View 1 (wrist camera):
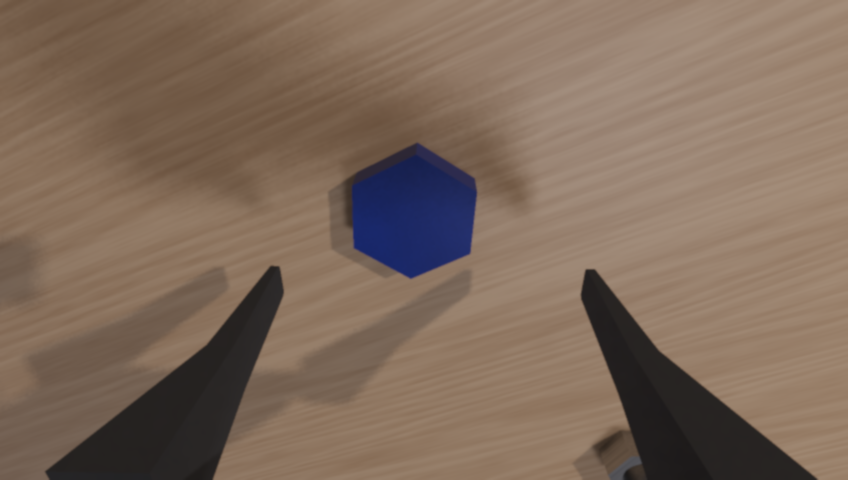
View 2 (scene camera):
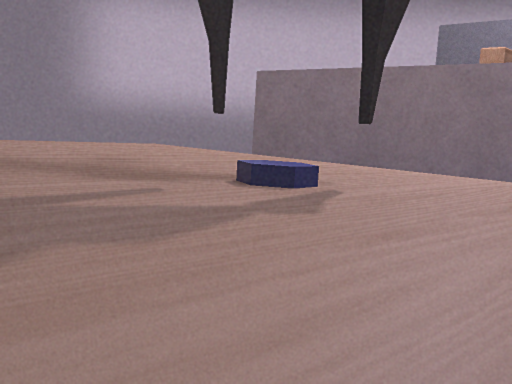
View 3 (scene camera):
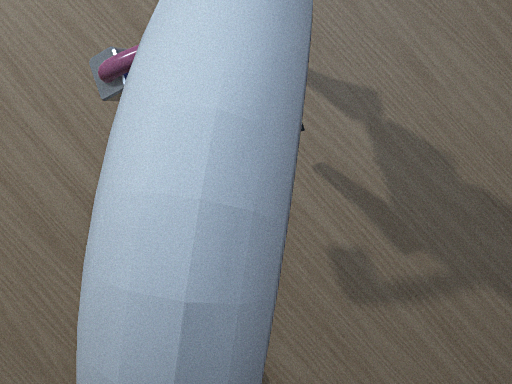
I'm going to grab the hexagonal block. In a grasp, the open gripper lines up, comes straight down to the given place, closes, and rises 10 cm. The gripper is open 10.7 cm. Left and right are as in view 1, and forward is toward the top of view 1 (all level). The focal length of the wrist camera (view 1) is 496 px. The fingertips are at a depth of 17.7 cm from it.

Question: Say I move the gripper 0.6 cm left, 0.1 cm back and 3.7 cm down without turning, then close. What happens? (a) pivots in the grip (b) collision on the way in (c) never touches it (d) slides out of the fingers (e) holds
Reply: e

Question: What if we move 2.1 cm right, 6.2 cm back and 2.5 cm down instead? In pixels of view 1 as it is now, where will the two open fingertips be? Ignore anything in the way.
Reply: [360, 360] and [592, 363]

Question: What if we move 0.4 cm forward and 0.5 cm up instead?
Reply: [276, 277] and [588, 280]
